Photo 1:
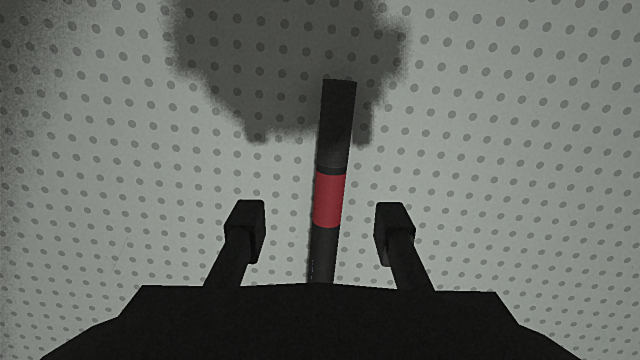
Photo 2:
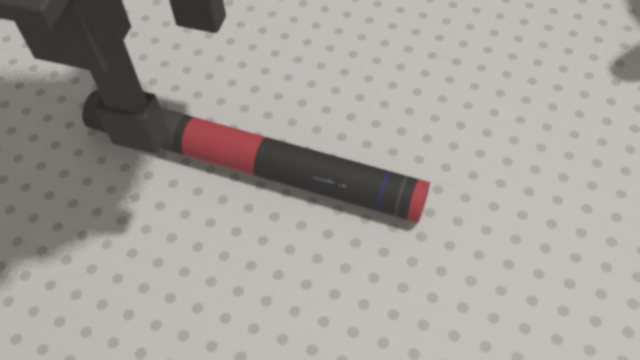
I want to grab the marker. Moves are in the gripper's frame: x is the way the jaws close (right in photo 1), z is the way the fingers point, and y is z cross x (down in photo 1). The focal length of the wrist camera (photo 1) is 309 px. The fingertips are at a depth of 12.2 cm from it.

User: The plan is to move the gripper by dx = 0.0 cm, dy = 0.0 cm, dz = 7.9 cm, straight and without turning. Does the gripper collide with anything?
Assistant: Yes

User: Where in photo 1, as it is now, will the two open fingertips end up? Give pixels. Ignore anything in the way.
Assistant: [286, 156] and [355, 157]
